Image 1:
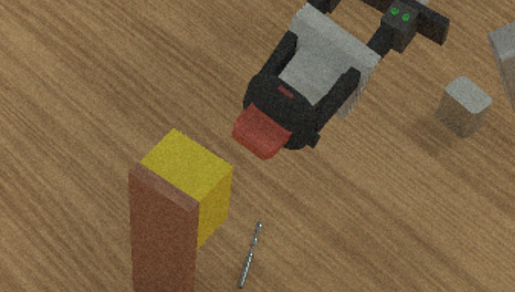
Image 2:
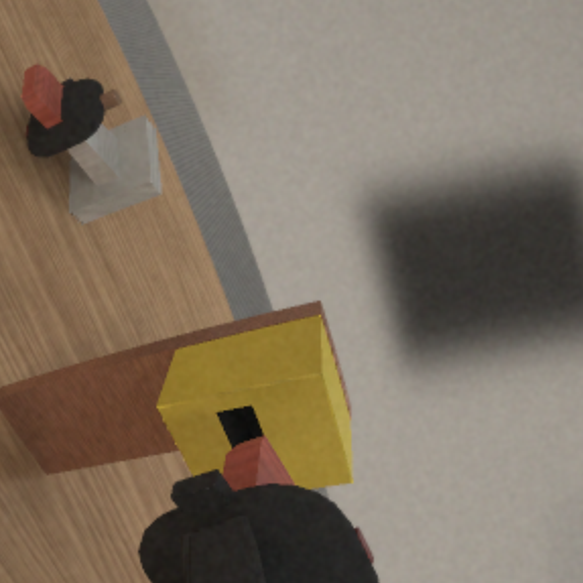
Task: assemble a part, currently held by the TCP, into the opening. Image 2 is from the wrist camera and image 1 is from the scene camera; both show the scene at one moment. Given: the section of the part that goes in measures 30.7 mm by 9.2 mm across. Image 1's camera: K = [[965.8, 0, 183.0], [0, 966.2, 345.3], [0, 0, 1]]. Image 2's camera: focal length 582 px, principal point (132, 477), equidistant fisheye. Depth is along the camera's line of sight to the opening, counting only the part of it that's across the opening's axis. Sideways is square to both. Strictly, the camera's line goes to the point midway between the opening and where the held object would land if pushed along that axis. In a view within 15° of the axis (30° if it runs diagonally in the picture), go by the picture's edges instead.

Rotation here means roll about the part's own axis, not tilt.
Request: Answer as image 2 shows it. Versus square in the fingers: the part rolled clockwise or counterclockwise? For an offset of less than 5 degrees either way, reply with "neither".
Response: counterclockwise
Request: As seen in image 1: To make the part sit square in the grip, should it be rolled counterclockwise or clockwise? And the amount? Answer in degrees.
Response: 9 degrees counterclockwise
